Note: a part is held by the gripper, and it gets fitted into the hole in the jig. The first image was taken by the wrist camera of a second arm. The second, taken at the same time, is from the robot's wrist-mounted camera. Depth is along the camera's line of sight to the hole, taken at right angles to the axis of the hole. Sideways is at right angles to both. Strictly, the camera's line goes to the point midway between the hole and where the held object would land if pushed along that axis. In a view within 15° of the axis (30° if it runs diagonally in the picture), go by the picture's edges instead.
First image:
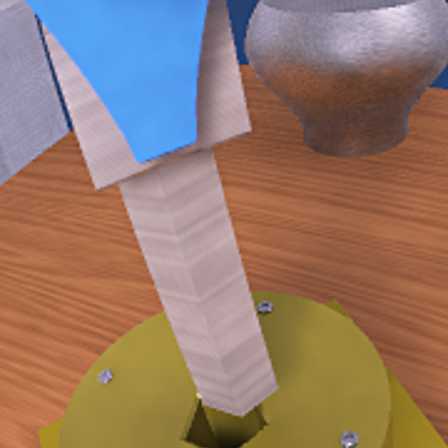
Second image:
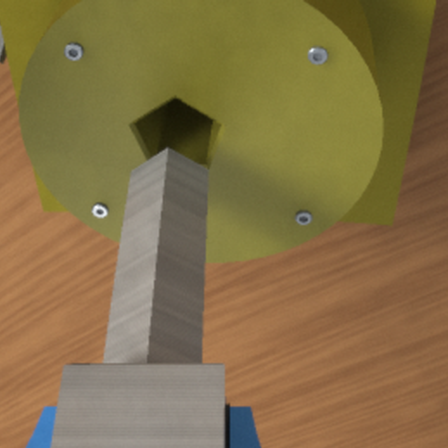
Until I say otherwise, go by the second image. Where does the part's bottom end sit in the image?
(170, 180)

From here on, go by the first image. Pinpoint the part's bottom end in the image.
(240, 387)

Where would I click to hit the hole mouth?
(224, 419)

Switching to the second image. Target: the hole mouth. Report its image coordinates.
(177, 137)

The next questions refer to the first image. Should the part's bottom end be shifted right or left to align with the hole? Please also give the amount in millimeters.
Left, 6.1 mm

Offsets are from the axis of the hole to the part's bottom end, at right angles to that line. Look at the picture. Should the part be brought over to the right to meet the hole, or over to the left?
left

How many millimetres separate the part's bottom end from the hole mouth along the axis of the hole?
9.2 mm

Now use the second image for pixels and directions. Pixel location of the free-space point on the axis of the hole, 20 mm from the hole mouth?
(166, 190)

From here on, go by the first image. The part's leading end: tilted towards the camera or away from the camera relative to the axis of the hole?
Towards

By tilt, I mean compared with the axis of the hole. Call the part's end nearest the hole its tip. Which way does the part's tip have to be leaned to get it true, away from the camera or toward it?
Away

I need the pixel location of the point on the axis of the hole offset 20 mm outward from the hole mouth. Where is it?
(205, 364)

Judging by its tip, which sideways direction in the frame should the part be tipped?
Left

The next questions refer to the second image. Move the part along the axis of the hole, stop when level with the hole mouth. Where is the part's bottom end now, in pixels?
(175, 156)

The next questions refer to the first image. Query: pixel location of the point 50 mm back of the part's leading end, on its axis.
(180, 208)

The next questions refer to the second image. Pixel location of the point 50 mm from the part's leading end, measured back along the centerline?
(156, 340)

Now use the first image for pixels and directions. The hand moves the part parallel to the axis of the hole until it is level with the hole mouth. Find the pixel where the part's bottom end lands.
(247, 411)
